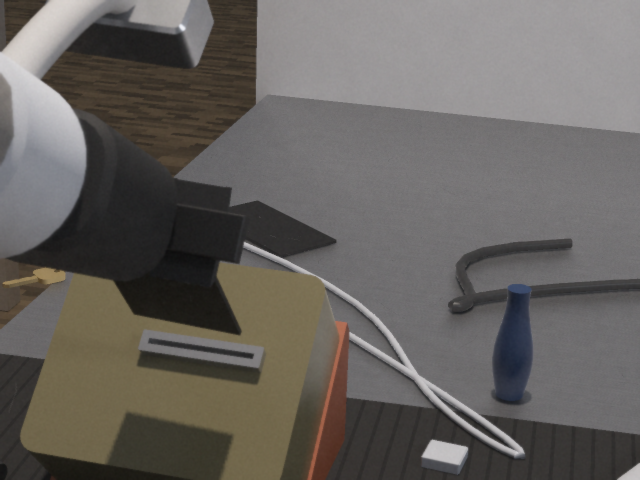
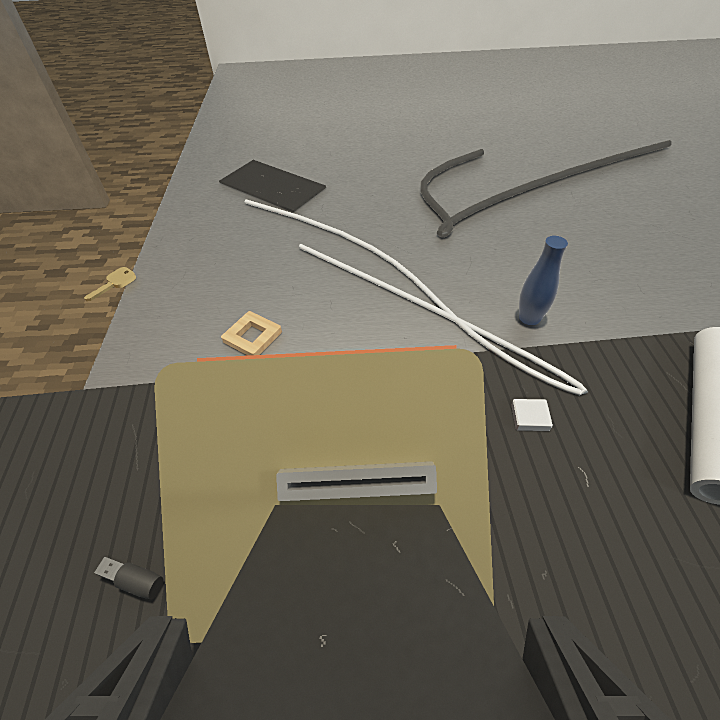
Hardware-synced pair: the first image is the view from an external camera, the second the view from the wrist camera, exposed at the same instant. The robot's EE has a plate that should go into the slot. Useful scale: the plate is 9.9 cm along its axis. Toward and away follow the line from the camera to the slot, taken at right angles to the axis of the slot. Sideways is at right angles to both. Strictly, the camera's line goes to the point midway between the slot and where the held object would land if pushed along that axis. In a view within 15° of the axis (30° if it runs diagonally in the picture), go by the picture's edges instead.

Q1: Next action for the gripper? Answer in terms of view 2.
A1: Turn the plate 3° counterclockwise, as seen from its back end. Then push it straight in.
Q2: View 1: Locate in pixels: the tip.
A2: (187, 322)
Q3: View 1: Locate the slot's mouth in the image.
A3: (200, 348)
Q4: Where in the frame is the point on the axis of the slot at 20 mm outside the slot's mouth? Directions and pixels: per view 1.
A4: (190, 330)
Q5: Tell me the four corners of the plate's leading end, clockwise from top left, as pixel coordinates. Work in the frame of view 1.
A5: (135, 310), (241, 331), (240, 335), (133, 314)
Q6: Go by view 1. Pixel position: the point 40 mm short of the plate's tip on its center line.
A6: (165, 282)
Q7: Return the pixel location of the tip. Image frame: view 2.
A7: (357, 508)
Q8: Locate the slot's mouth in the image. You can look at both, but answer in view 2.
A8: (356, 483)
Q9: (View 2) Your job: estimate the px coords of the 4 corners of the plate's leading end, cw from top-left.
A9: (275, 504), (439, 504), (439, 512), (275, 512)
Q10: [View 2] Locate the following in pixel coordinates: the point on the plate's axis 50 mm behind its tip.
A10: (357, 592)
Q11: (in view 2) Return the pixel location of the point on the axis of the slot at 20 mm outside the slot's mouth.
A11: (356, 500)
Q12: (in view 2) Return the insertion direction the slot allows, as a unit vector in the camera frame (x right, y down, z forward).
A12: [0.00, -0.02, 1.00]
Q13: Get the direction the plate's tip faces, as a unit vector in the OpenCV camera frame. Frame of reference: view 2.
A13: [0.00, -0.02, 1.00]
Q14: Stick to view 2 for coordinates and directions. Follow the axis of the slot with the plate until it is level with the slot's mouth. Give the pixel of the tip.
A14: (357, 483)
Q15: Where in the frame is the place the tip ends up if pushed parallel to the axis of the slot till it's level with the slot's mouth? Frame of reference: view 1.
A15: (200, 348)
